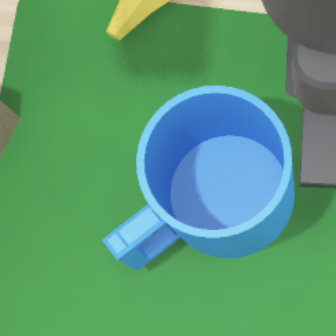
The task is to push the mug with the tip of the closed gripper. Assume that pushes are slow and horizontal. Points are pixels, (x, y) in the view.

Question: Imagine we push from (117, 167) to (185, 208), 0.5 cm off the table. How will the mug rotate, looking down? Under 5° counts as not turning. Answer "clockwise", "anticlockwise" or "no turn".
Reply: anticlockwise
